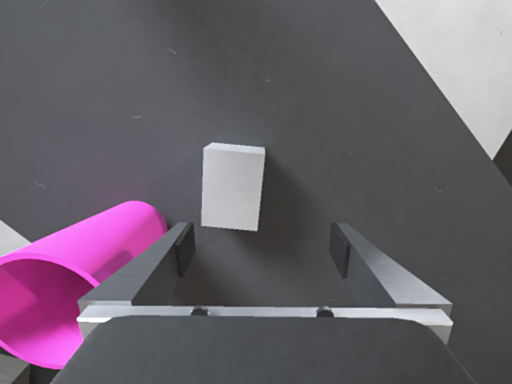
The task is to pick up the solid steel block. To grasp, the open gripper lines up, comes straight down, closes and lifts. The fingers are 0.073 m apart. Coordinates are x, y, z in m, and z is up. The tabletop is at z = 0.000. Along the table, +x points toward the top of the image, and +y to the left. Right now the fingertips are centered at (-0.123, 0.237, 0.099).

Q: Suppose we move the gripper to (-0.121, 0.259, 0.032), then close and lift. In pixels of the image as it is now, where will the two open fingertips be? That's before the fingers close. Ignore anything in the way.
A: (188, 194) and (280, 194)

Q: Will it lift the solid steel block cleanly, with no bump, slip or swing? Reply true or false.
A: true

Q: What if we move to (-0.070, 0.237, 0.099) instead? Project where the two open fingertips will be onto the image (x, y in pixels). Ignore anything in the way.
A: (187, 137) and (339, 136)

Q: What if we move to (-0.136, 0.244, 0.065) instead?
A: (197, 230) and (304, 230)
